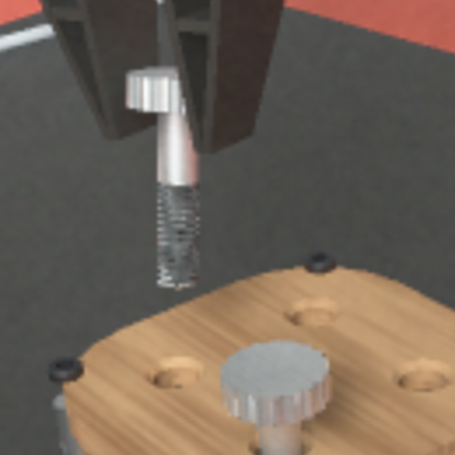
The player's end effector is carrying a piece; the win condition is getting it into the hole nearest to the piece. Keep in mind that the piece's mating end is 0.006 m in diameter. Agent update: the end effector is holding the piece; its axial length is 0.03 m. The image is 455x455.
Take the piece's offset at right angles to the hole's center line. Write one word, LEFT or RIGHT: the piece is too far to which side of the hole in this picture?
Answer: RIGHT
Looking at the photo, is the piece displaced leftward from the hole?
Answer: No
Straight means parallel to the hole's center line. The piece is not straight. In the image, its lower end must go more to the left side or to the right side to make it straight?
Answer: right
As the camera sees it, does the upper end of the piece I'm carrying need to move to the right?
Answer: No
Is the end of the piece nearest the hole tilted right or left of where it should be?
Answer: left
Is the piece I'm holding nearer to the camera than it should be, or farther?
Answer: It's farther than it should be.
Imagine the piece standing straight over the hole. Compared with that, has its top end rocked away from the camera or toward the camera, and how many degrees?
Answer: Away from the camera, 13 degrees.
